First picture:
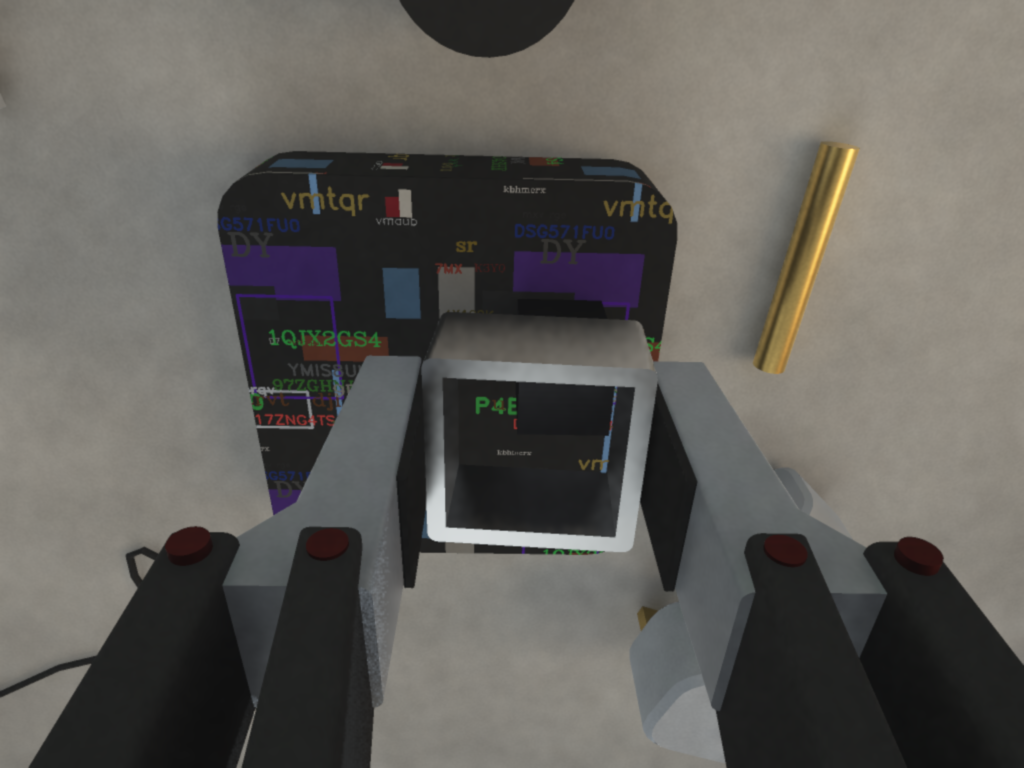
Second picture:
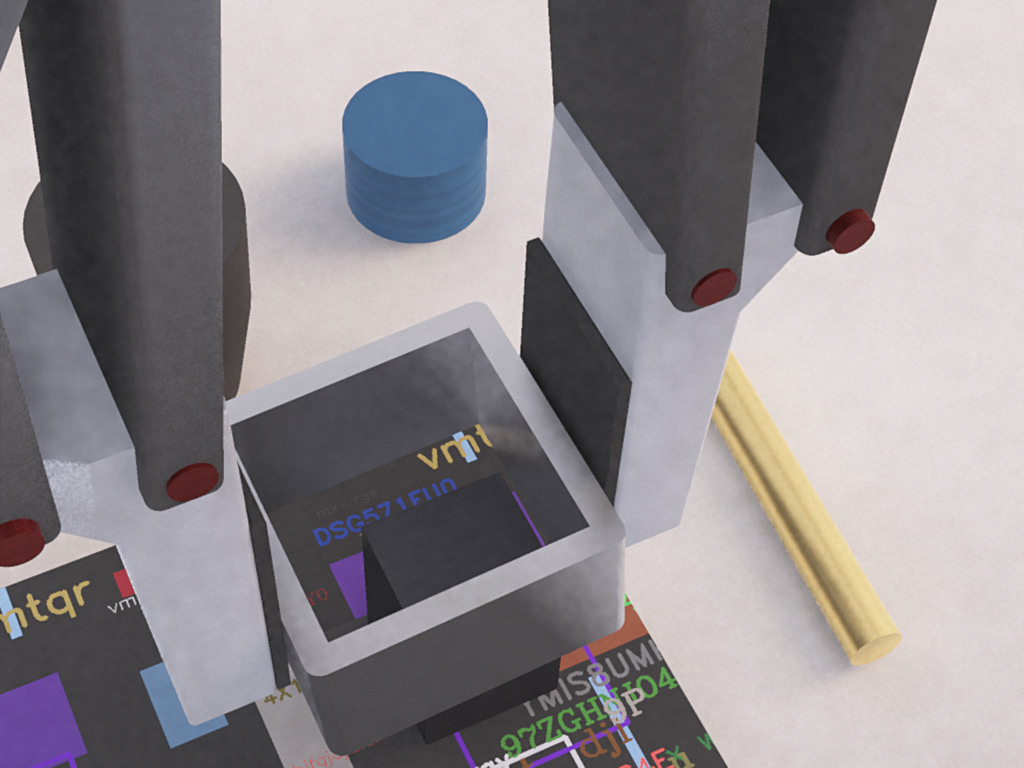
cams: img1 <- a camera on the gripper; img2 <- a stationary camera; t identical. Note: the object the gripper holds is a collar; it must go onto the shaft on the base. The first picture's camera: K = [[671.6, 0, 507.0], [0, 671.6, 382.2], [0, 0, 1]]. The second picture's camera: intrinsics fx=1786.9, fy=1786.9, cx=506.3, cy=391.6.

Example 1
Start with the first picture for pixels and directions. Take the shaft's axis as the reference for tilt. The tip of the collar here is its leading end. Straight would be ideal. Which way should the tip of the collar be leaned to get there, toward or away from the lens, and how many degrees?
Toward the lens, 3°
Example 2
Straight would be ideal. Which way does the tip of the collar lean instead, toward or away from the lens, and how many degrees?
Away from the lens, 3°
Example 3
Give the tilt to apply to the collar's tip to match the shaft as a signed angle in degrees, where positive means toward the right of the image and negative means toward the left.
-3°
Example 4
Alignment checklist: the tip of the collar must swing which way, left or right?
left
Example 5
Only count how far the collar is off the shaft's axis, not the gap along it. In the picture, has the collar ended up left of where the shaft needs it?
Yes
